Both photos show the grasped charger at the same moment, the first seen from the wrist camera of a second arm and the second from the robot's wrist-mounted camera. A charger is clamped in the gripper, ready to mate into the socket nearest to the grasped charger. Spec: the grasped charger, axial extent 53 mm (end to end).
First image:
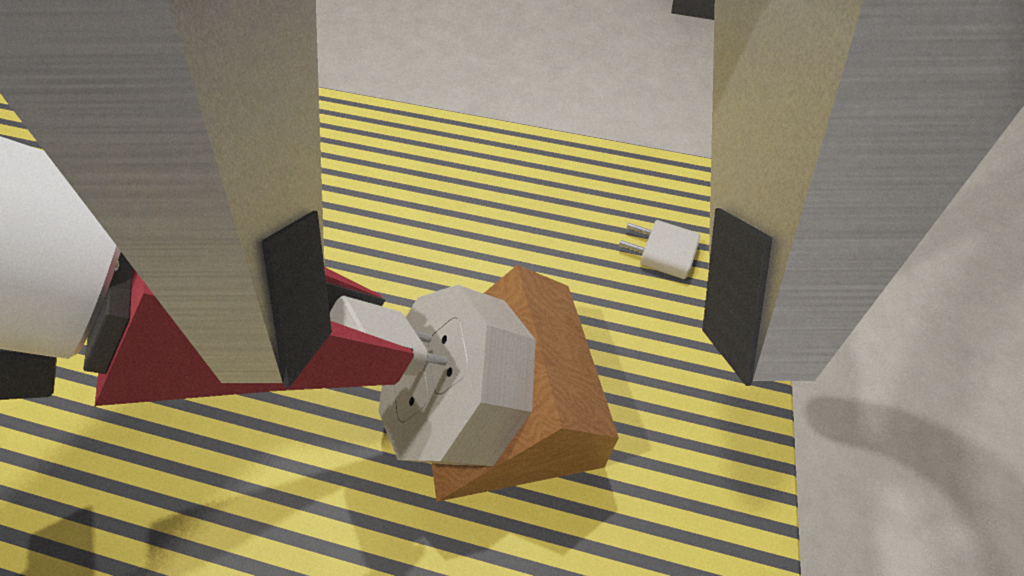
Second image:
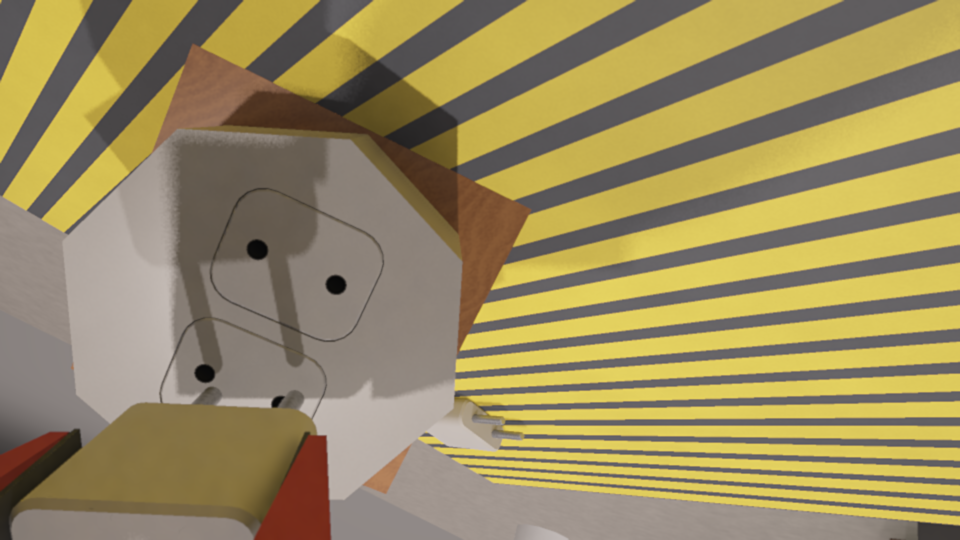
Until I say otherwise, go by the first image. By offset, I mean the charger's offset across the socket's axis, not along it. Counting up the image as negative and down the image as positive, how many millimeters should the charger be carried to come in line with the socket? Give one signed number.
+1.6 mm

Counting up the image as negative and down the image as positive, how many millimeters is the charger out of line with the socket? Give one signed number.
-1.6 mm

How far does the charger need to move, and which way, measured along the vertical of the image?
1.6 mm toward the bottom

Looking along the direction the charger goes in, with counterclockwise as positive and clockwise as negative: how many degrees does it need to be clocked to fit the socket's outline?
-24°

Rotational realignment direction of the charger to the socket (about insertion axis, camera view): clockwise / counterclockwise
clockwise

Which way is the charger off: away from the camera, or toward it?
away

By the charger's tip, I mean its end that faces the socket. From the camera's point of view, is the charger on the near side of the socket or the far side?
The far side.

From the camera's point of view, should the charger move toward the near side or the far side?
Toward the near side.

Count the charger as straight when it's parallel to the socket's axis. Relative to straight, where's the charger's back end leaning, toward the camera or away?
It's leaning toward the camera.
